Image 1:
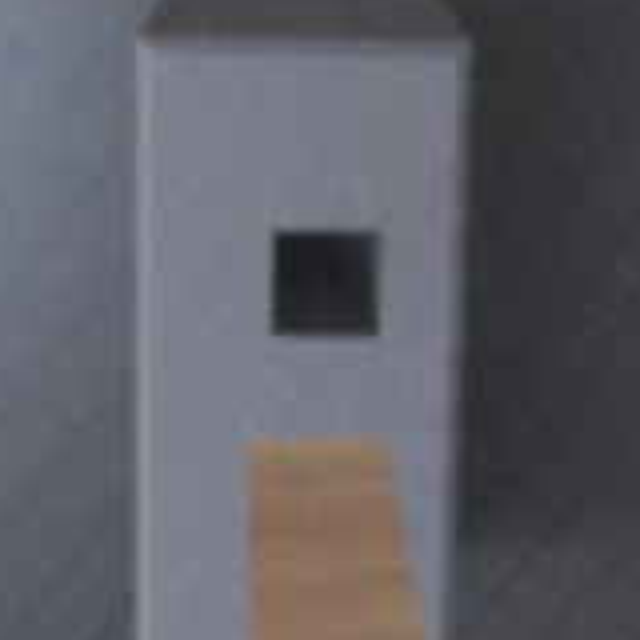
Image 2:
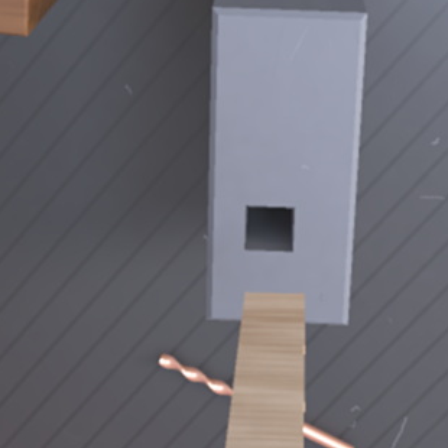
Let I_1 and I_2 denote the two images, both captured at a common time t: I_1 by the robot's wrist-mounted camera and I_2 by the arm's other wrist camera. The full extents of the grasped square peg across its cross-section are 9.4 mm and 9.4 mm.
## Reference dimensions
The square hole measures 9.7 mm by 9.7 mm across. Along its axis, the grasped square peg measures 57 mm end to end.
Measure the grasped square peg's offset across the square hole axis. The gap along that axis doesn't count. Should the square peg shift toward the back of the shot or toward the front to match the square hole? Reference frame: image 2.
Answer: Toward the back
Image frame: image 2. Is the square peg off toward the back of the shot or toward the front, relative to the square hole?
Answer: Toward the front
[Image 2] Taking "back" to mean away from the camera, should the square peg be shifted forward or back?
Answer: back
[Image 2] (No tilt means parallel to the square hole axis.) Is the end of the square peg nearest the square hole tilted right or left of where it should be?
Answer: right
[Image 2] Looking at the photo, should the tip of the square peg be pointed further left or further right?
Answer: It should be pointed further left.
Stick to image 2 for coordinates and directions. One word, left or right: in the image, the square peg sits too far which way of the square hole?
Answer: right
